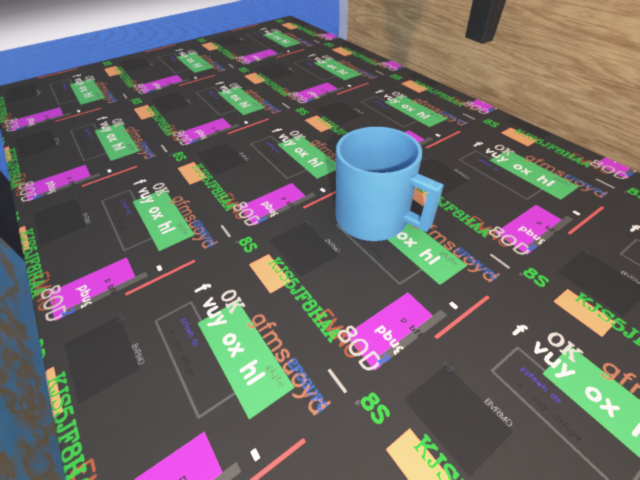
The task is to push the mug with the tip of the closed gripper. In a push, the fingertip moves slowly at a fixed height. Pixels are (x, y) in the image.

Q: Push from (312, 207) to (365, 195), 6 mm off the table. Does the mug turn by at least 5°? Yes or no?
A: Yes
